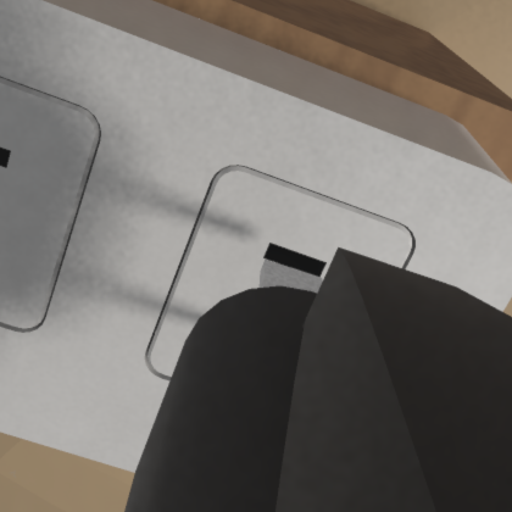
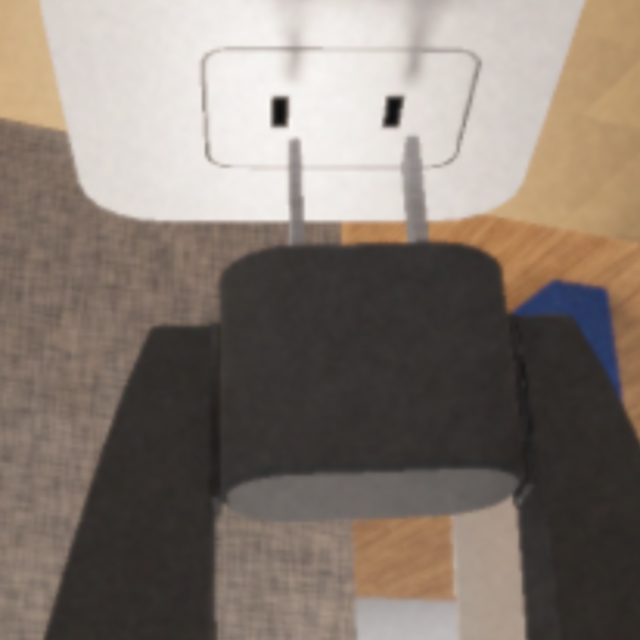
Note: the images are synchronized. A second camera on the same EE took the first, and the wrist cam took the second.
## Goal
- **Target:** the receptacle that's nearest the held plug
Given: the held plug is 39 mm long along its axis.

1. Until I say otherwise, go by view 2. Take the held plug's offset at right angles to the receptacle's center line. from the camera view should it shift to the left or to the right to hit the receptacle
to the left
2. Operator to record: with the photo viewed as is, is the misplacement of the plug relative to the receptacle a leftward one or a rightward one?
Rightward
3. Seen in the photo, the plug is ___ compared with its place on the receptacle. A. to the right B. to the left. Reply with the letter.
A
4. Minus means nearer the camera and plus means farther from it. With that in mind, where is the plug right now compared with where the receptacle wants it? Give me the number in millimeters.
-0.8 mm
